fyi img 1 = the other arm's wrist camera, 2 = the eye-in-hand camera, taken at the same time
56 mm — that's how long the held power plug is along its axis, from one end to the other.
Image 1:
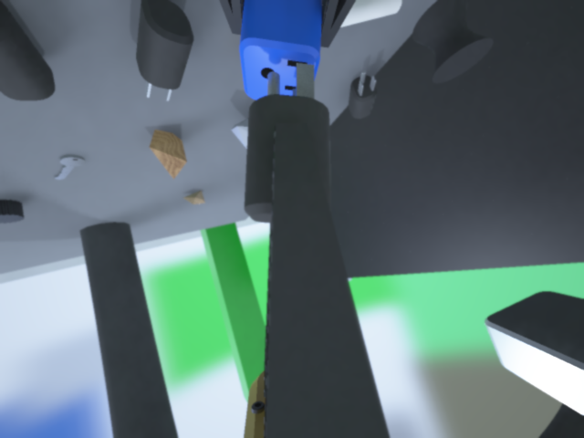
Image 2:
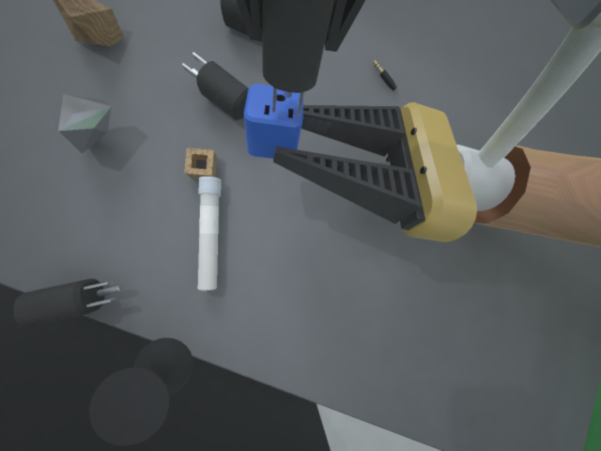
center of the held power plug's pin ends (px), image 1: (289, 77)
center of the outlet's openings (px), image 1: (282, 75)
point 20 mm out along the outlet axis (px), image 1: (279, 120)
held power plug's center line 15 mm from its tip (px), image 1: (288, 112)
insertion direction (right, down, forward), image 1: [0.05, -0.98, 0.18]
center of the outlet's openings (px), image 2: (279, 105)
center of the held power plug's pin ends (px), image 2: (287, 103)
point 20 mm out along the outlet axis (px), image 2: (282, 67)
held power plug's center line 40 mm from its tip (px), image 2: (296, 11)
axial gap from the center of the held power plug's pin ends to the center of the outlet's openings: 3.8 mm
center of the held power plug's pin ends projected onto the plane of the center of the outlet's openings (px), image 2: (286, 109)
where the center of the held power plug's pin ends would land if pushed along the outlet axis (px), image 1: (289, 68)
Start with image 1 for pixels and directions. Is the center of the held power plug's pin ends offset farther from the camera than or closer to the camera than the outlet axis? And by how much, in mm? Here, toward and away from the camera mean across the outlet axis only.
closer, 3.8 mm
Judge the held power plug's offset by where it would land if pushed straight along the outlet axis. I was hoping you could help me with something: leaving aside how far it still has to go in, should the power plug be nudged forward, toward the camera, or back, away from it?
back
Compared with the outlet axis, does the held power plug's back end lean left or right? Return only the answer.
right
